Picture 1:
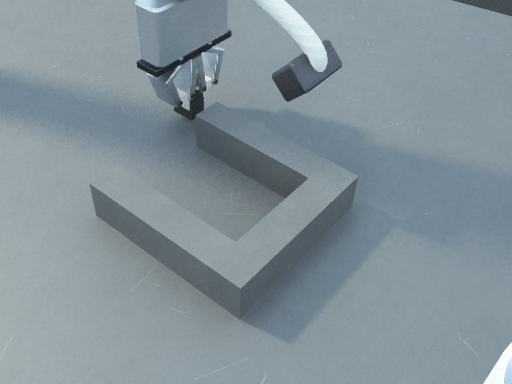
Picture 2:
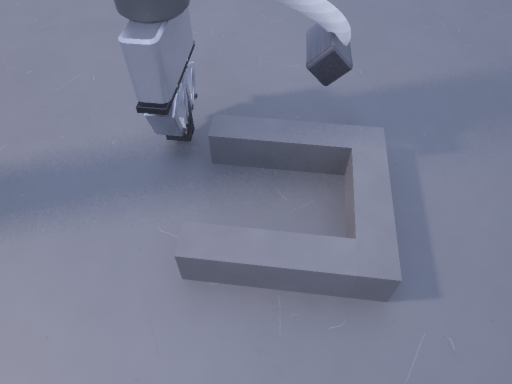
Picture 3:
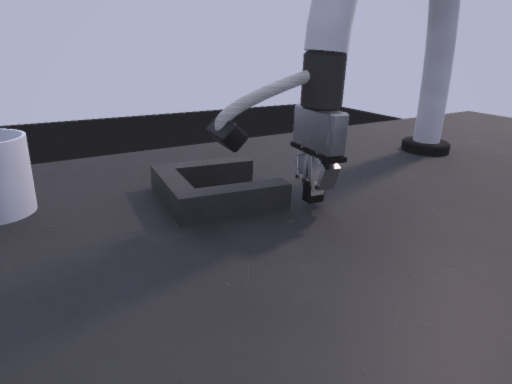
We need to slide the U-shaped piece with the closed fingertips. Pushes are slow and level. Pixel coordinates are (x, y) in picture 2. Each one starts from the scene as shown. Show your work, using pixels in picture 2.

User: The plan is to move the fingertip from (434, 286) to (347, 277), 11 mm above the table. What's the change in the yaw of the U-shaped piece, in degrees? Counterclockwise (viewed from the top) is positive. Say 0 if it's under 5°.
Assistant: Center of mass: (308, 199)
Looking along the push, its line passes 59 mm left of the center of mass.
Pushing on the left turns it clockwise.
Answer: -15

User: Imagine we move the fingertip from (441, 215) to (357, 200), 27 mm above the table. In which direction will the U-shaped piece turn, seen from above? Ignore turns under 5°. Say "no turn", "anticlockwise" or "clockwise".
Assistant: Center of mass: (308, 199)
Looking along the push, its line passes 1 mm left of the center of mass.
That leaves almost no lever to turn it.
Answer: no turn

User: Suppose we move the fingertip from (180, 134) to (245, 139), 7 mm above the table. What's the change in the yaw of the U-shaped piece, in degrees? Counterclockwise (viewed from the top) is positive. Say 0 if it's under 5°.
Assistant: Center of mass: (308, 199)
Looking along the push, its line passes 67 mm left of the center of mass.
Pushing on the left turns it clockwise.
Answer: -10

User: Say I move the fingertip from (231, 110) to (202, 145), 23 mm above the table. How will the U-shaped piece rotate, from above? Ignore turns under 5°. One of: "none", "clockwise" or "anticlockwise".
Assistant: Center of mass: (308, 199)
Looking along the push, its line passes 98 mm right of the center of mass.
Pushing on the right turns it counterclockwise.
Answer: anticlockwise

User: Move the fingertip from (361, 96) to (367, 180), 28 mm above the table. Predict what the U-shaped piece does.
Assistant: Center of mass: (308, 199)
Looking along the push, its line passes 43 mm left of the center of mass.
Pushing on the left turns it clockwise.
Answer: It slides, and turns clockwise by about 20° (seen from above).
